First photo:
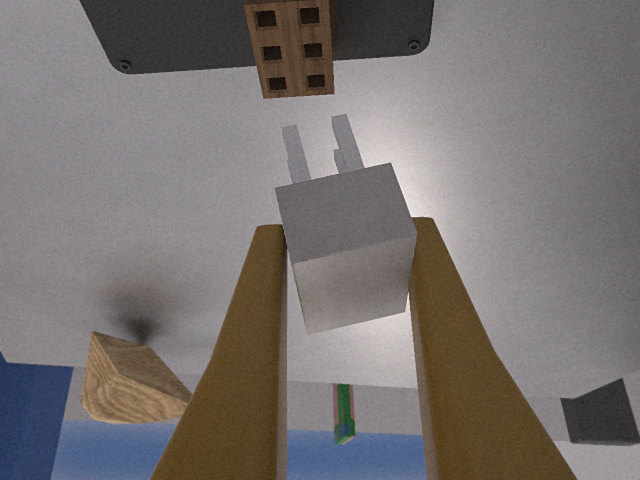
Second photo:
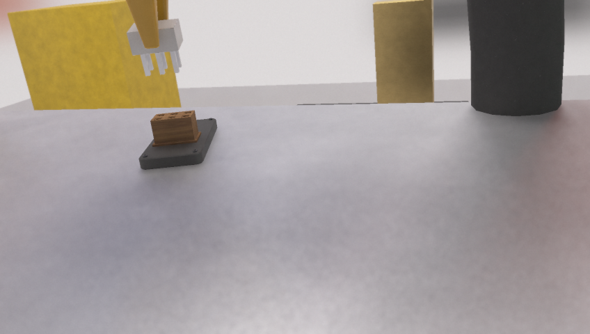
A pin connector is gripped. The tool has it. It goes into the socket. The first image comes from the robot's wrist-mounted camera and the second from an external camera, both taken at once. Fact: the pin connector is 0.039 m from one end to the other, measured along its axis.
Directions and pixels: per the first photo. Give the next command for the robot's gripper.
Tilt the pin connector's back end 12° to the left, pivoting on its leading end. Shift the pin connector 6.5 mm to the left and 1.7 mm away from the viewer. Then guide it straight in.
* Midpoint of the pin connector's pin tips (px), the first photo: (317, 157)
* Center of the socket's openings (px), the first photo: (292, 53)
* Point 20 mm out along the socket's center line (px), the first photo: (292, 104)
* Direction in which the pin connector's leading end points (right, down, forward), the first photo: [-0.22, -0.83, 0.51]
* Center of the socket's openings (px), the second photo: (172, 115)
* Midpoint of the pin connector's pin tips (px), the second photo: (164, 70)
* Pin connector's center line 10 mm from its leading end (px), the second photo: (161, 59)
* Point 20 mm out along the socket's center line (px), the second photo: (168, 92)
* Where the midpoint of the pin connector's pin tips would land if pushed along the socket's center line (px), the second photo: (172, 117)
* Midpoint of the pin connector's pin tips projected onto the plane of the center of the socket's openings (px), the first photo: (315, 48)
